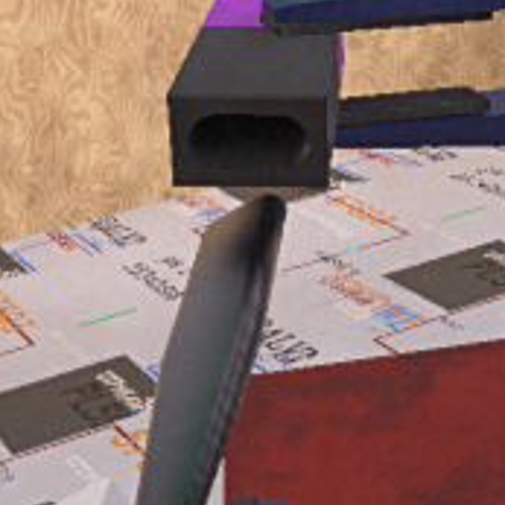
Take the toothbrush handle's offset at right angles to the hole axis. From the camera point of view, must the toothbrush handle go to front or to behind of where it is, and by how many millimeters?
To front, 7.8 mm

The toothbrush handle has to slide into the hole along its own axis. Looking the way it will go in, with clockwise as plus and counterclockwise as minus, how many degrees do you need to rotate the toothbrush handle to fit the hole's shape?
+28°

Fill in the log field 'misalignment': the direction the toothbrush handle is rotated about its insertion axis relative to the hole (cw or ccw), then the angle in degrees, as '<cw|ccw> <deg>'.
ccw 28

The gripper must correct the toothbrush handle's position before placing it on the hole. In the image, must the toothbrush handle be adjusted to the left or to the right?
To the left
